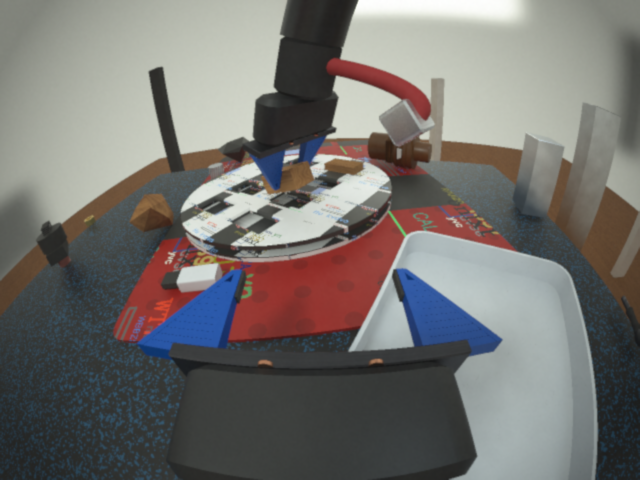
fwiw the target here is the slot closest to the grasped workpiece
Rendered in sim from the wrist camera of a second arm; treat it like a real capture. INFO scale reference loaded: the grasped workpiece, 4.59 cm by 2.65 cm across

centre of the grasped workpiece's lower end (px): [290, 187]
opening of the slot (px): [290, 198]
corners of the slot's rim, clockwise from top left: [267, 198], [284, 189], [315, 197], [298, 207]
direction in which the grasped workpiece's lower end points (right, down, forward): [0.32, 0.87, 0.38]
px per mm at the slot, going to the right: 0.9
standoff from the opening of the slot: 15.4 mm
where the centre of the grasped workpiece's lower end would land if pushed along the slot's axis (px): [292, 201]
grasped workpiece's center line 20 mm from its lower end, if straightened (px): [288, 169]
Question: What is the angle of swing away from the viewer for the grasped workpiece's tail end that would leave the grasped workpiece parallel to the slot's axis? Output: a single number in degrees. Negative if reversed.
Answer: -12
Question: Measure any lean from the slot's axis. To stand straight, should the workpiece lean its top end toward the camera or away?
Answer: toward
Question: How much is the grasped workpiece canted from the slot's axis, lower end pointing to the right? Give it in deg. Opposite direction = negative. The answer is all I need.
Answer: +13
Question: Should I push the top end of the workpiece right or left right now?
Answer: Right
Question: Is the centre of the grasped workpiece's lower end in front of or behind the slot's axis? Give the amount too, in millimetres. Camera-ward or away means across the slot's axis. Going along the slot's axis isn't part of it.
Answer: Unclear from this view: probably between 11.0 mm in front and 1.0 mm behind. I'd look again from closer, or from another side.
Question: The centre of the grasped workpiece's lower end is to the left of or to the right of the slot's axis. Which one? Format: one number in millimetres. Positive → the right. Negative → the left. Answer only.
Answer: +1.1
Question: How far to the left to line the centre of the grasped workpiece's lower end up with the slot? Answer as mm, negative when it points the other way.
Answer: +1.1
